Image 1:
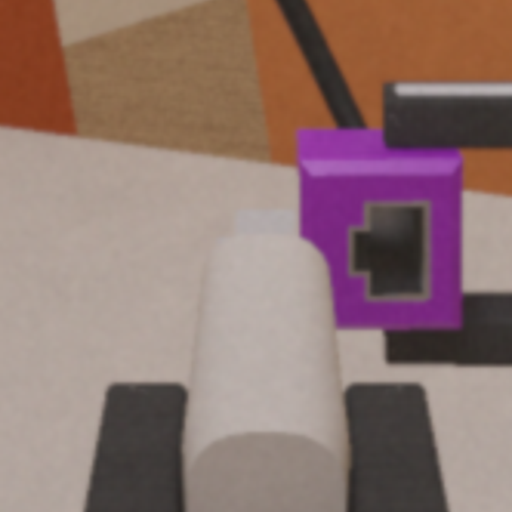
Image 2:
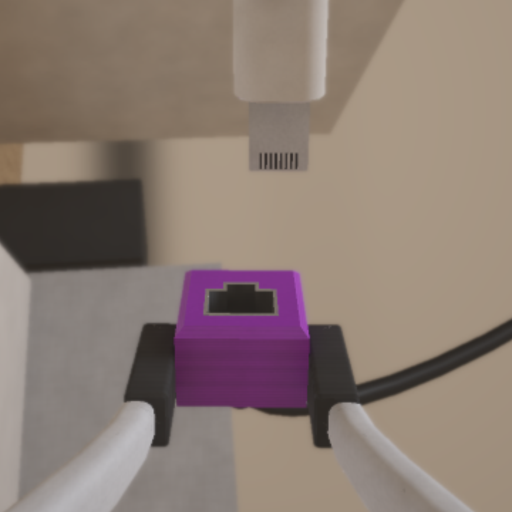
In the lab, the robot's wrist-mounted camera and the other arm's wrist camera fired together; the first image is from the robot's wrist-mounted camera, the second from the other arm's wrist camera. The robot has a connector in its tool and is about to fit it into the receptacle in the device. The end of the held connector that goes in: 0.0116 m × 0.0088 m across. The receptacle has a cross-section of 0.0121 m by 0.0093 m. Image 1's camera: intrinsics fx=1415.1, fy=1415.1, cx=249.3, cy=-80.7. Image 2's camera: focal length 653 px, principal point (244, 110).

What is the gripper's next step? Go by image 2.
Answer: Move the connector 6.6 mm to the left and 17.3 mm nearer to the camera. Then push it straight in.
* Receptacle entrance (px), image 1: (397, 251)
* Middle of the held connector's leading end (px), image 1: (265, 256)
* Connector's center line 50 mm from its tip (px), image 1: (266, 487)
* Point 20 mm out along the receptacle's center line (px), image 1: (412, 312)
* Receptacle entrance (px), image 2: (240, 302)
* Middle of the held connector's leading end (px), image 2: (277, 165)
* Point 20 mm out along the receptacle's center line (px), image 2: (241, 203)
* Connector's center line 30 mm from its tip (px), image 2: (279, 16)
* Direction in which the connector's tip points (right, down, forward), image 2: [0.00, 0.95, 0.31]
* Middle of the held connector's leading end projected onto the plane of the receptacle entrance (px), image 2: (275, 254)
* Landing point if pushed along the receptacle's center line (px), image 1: (265, 199)
